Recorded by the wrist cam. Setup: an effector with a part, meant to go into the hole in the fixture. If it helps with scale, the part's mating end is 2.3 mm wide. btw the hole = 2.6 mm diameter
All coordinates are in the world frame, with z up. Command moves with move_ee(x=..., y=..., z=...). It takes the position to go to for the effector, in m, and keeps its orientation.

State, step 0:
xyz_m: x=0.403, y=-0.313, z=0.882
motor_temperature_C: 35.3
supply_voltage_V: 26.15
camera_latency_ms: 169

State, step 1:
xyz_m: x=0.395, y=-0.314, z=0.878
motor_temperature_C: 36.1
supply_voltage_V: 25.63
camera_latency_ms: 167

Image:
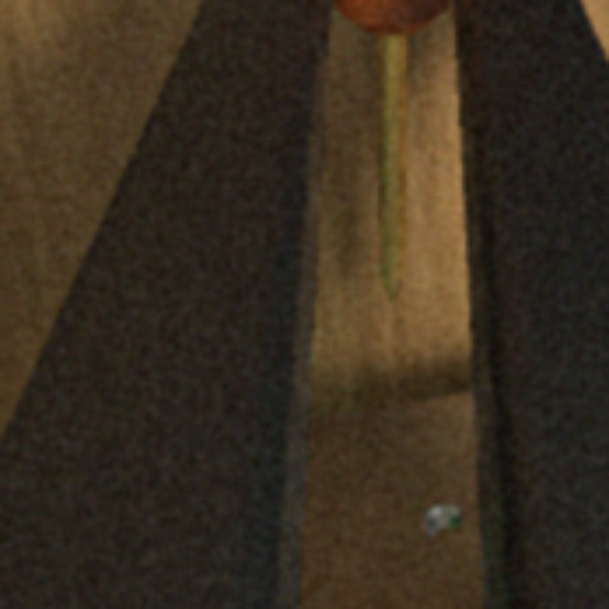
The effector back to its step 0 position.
move_ee(x=0.403, y=-0.313, z=0.882)
